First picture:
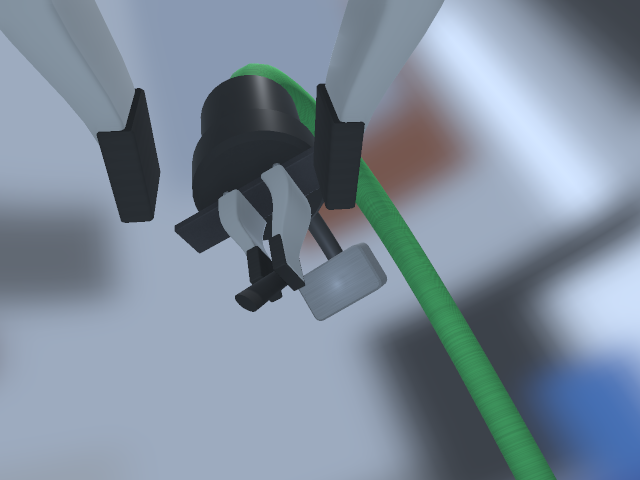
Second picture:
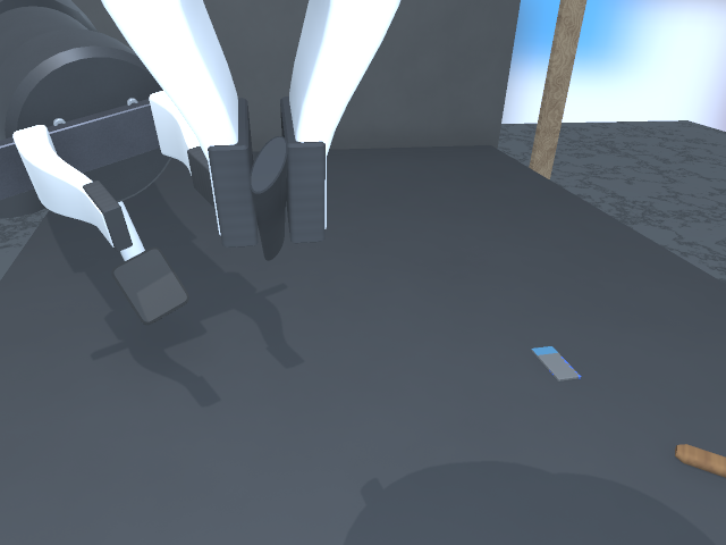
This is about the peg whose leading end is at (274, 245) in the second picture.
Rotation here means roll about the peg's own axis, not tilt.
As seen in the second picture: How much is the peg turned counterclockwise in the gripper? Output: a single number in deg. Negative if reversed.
-29
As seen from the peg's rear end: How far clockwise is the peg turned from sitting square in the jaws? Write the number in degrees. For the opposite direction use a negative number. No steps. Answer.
29
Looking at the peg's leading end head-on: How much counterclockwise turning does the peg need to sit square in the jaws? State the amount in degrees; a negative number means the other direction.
-29
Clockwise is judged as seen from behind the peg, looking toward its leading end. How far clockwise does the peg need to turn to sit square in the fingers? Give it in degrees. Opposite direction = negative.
-29
